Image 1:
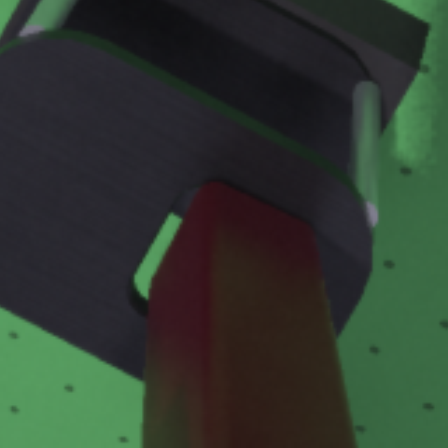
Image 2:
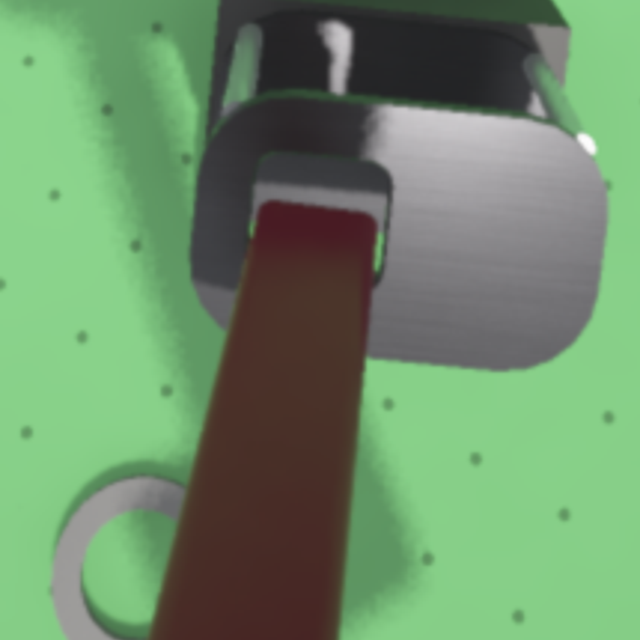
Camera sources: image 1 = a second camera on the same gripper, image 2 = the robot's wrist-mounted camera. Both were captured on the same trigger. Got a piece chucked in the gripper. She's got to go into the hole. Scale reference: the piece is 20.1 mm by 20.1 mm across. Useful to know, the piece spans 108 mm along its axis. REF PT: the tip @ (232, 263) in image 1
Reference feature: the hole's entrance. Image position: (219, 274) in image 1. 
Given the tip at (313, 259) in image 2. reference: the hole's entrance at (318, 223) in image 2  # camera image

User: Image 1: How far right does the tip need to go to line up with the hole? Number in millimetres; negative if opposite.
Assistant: -1.7
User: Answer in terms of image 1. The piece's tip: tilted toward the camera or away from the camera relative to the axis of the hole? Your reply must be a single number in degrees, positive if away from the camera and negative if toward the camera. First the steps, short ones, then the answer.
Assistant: Tip at (232, 263)
30 mm back along its center line: (240, 371)
If it were straight, that would be at (207, 390)
The difference has a component of 23.6 px toward the camera
At about 7.23 px/mm, that's 23.6 / 7.23 = 3.3 mm
Its rear end leans asin(3.3 / 30) = 6° that way, so its tip points away from the camera
Answer: +6
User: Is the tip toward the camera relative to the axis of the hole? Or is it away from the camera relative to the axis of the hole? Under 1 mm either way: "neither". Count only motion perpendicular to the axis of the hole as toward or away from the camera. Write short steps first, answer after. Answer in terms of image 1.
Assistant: Image 1: tip at (232, 263), hole at (219, 274)
Image 2: tip at (313, 259), hole at (318, 223)
Let g be the gap along the axis, d the offset away from image 1's camera, and s the offset to the right in image 1
s ≈ 1.7 mm
In image 1 it looks -1.9 mm out along the axis: 0.52 g + 0.86 d - 0.01 s = -1.9
In image 2 it looks 5.6 mm out along the axis: 0.42 g - 0.89 d + 0.18 s = 5.6
Solving: g = 3.5 mm, d = -4.3 mm
Answer: toward
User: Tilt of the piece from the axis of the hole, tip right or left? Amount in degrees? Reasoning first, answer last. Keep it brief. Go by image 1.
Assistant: Tip at (232, 263)
30 mm back along its center line: (240, 371)
If it were straight, that would be at (207, 390)
The difference has a component of 28.4 px right
At about 7.65 px/mm, that's 28.4 / 7.65 = 3.7 mm
Its rear end leans asin(3.7 / 30) = 7° that way, so its tip points left
Answer: left, 7°
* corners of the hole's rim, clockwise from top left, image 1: (190, 179), (318, 248), (247, 368), (120, 300)
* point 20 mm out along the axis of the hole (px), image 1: (202, 354)
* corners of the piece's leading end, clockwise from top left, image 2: (258, 197), (380, 213), (368, 320), (249, 304)
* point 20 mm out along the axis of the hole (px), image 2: (318, 282)
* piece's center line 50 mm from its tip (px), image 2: (273, 493)
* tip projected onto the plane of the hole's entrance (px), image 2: (314, 249)
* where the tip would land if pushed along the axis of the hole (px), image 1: (235, 250)
